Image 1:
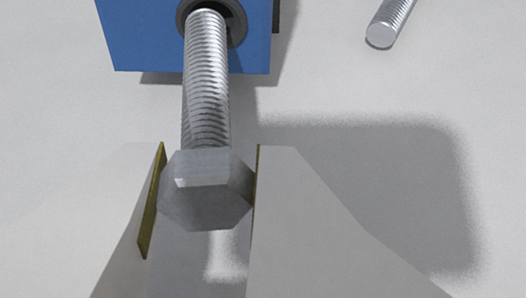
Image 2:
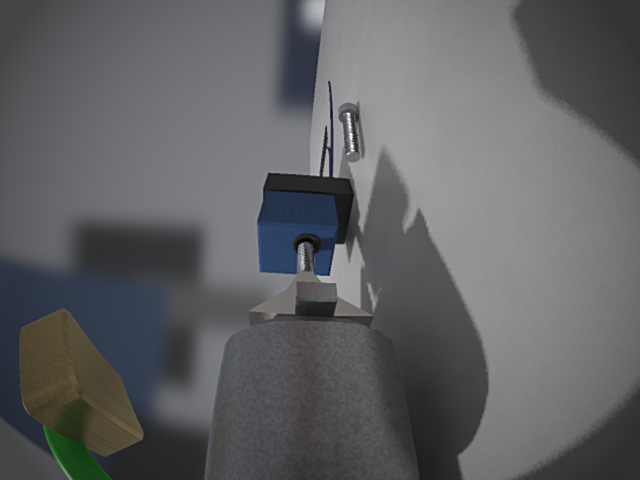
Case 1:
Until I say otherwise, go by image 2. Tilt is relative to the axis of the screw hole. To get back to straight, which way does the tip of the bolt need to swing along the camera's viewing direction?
Toward the camera
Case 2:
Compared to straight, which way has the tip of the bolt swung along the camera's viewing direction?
Away from the camera
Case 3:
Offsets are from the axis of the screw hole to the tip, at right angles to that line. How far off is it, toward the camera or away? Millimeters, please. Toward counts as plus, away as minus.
-1.2 mm
